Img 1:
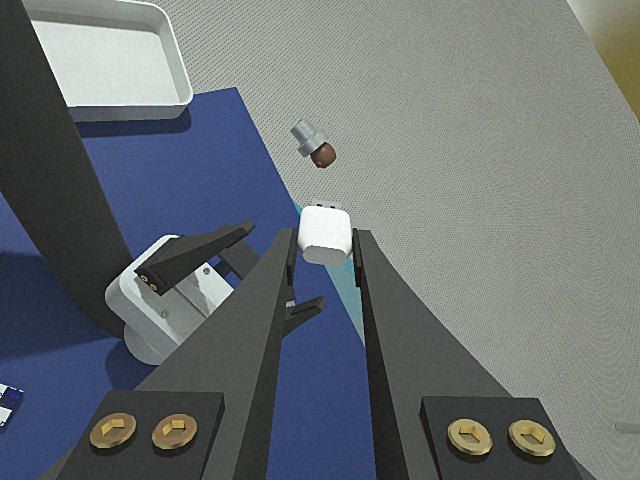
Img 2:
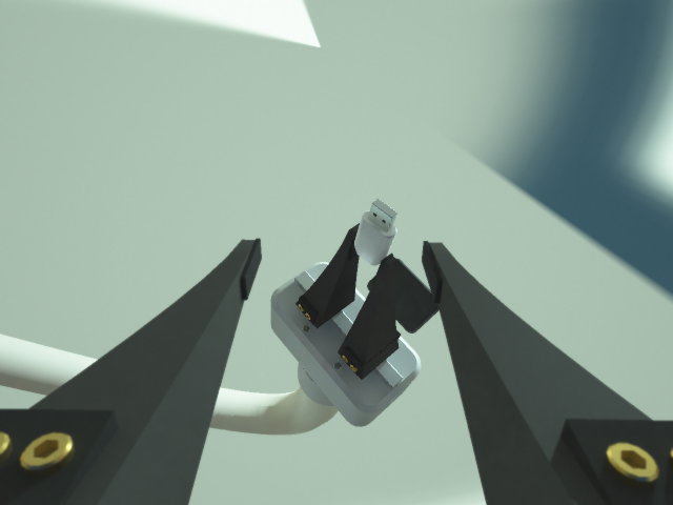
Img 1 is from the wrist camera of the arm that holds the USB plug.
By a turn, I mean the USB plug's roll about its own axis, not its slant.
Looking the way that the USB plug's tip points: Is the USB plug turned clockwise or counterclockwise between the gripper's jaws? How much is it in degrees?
8.5° clockwise
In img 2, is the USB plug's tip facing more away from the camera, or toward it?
Toward
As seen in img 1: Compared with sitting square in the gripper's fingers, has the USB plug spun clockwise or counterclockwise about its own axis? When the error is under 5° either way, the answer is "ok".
Clockwise
